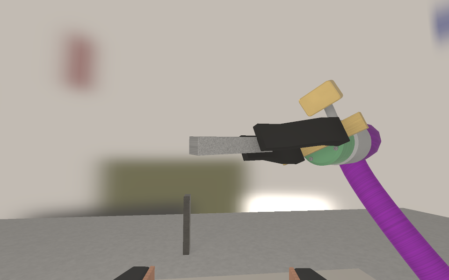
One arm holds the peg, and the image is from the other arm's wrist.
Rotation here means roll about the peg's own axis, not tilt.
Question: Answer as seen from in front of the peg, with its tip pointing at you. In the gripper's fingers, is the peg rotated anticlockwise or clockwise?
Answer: Clockwise
